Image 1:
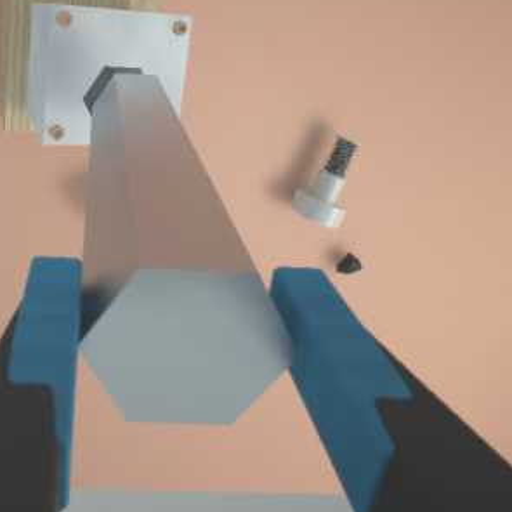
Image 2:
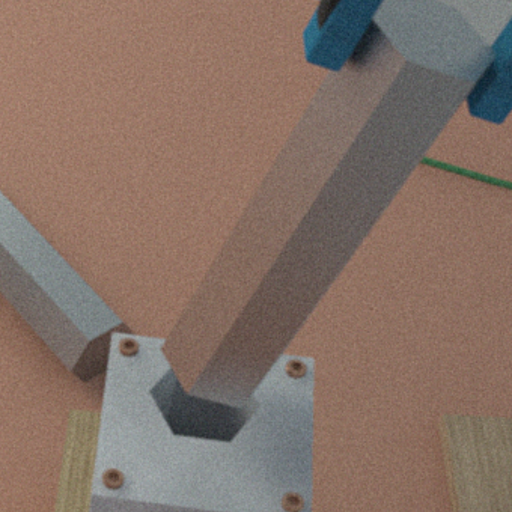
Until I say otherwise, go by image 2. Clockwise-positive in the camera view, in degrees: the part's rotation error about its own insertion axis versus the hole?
-3.1°
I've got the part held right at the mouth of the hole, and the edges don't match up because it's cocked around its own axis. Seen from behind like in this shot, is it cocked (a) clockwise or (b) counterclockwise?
b
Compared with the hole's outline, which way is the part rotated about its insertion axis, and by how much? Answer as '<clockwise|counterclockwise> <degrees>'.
counterclockwise 3.1
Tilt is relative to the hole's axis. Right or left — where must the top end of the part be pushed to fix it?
It must be pushed to the left.
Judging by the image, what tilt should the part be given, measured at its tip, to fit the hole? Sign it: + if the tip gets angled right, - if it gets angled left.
14.5°
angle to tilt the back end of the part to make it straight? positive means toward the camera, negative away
+7.6°
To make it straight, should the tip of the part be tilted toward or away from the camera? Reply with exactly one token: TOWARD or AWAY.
AWAY
